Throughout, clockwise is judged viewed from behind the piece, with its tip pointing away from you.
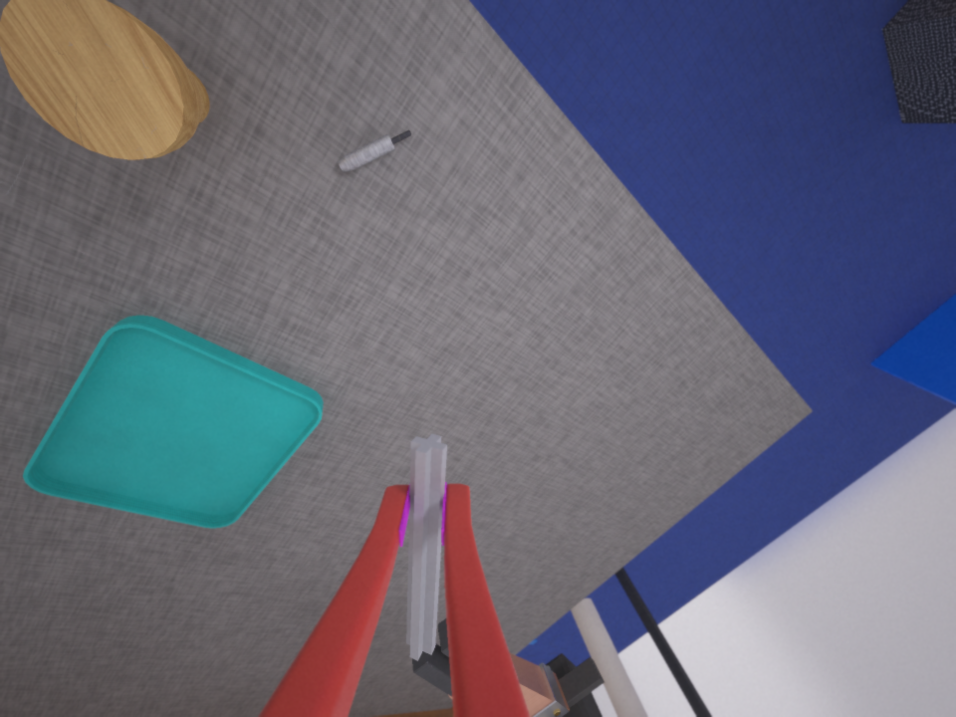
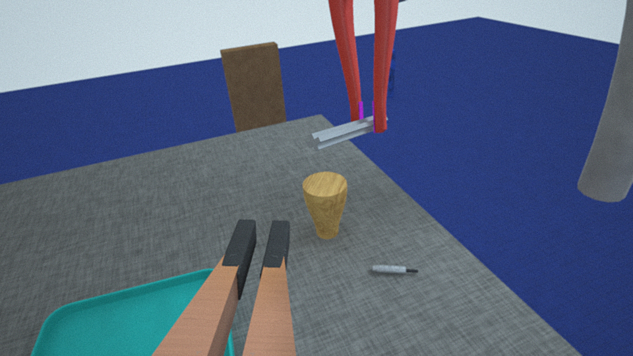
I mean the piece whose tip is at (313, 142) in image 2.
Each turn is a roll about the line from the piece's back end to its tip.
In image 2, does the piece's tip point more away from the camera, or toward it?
Toward
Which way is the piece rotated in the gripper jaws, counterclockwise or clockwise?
Clockwise
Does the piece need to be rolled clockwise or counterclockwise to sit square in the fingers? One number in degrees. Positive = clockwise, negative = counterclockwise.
-23
